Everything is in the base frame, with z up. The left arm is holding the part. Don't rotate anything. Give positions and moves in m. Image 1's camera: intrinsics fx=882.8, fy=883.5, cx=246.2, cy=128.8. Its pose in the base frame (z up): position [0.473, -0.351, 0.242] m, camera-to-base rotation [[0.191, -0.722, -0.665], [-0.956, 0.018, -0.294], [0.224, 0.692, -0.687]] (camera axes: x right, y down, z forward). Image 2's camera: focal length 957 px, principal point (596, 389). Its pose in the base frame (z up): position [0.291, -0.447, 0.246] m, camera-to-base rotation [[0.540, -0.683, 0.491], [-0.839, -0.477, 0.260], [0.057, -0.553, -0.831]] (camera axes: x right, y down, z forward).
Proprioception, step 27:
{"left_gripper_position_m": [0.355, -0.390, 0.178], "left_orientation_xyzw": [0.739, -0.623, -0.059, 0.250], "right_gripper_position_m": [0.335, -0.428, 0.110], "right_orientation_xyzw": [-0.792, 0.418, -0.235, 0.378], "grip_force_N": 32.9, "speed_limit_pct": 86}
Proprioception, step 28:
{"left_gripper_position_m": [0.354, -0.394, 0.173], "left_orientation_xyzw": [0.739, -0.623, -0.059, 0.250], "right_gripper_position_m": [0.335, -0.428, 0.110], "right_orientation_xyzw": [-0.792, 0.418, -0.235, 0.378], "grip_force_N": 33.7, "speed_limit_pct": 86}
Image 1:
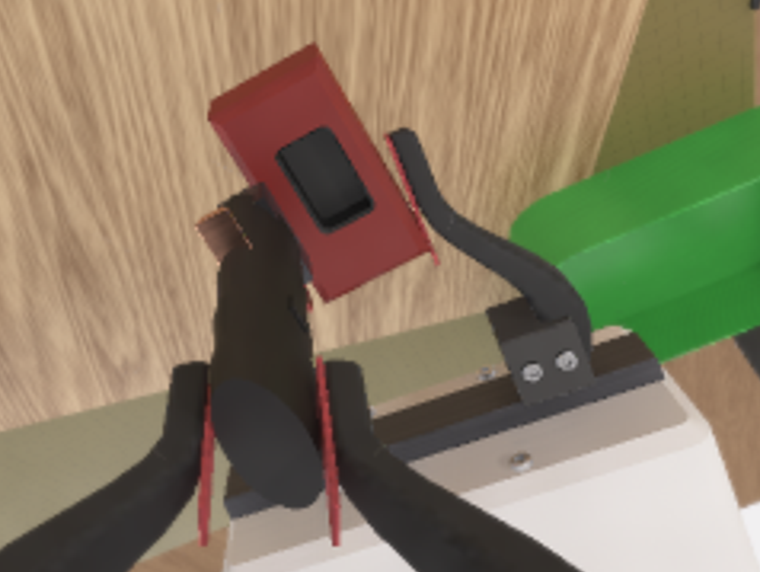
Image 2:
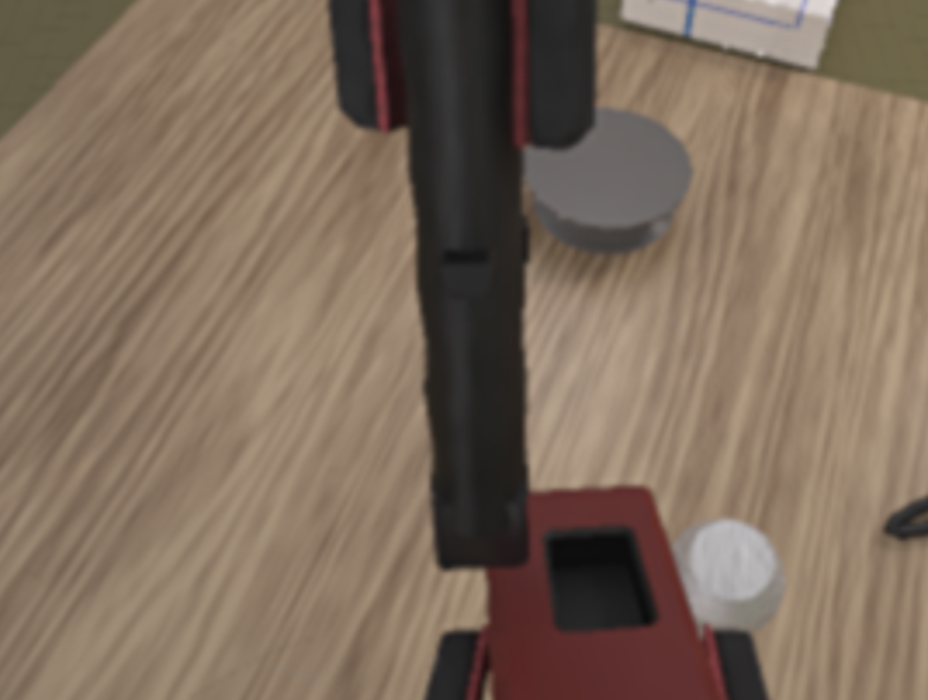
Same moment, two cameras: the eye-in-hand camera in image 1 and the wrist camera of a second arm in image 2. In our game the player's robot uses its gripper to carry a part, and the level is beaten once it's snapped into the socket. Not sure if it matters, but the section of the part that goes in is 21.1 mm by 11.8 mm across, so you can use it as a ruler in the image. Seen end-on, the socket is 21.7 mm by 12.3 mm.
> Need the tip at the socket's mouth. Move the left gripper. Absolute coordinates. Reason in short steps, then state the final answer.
Now at [0.354, -0.394, 0.173]
Move by [0.006, -0.015, -0.008]
x: 0.354 + 0.006 = 0.360
y: -0.394 - 0.015 = -0.409
z: 0.173 - 0.008 = 0.165
Answer: [0.360, -0.409, 0.165]
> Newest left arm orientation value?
[0.739, -0.623, -0.059, 0.250]
